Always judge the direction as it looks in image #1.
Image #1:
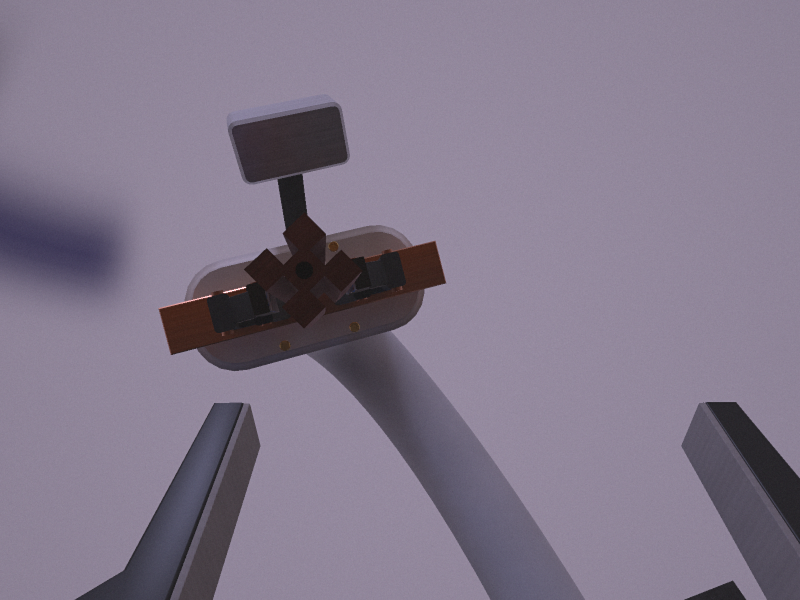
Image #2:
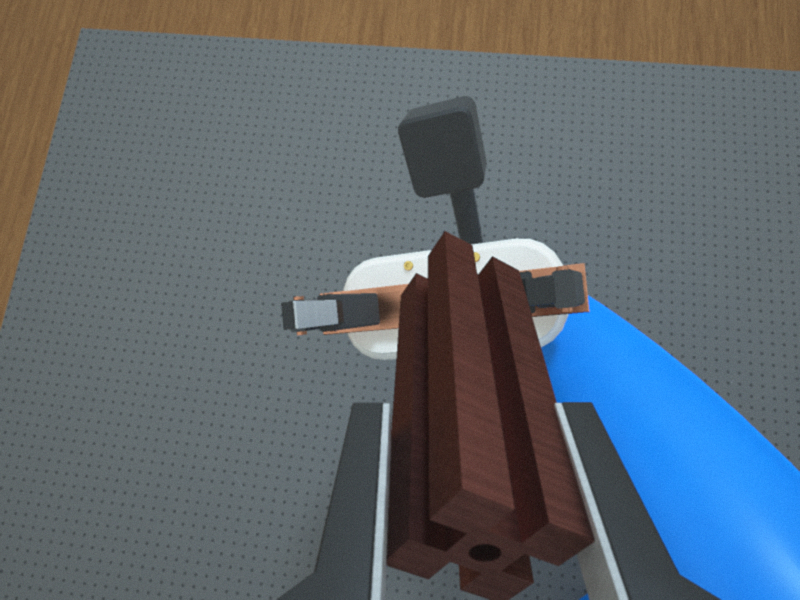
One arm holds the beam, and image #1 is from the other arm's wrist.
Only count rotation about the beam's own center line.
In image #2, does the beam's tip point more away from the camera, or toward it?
away
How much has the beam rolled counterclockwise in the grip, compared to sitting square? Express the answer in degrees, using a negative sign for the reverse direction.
30.2
